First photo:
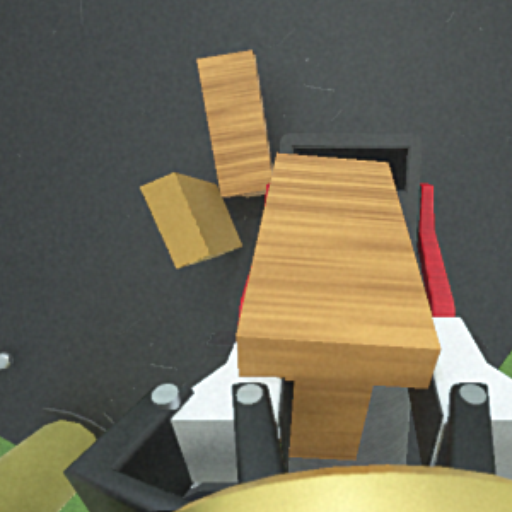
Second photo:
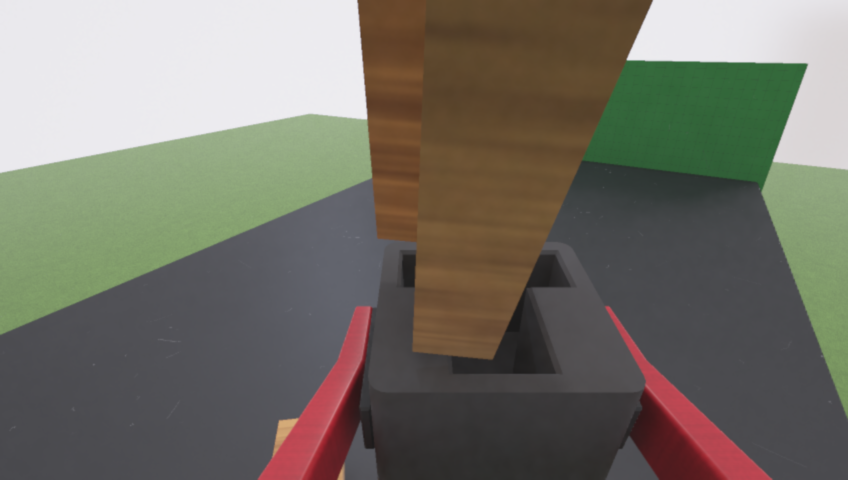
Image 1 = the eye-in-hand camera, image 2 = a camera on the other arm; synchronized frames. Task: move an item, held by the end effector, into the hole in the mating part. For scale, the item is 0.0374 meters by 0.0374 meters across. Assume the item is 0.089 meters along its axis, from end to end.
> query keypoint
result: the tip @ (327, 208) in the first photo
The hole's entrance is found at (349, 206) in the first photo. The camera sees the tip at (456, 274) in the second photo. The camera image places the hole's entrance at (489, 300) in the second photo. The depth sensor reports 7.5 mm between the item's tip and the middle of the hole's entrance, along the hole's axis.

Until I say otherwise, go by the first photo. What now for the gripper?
Tilt the item's back end 22° toward the top of the picture, pivoting on its tip. Twist it 5° counterclockwise, as seen from its back end. Move the item 8.0 mm right. Then slide it straight in.
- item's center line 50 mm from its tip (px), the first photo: (328, 292)
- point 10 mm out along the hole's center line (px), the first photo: (350, 209)
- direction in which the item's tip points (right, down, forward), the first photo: [0.00, -0.63, 0.78]
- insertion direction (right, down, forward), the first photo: [0.03, -0.30, 0.95]
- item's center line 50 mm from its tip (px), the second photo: (495, 60)
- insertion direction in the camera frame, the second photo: [0.00, 0.84, 0.54]
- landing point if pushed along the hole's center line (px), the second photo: (454, 301)
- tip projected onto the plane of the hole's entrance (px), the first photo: (328, 207)

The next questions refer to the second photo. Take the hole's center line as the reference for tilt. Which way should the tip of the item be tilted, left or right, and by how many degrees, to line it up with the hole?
Right, 5 degrees

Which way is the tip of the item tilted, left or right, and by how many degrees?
Left, 5 degrees

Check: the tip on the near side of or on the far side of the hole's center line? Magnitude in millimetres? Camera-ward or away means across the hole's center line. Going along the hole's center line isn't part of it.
near side, 1.5 mm

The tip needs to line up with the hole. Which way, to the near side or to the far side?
far side
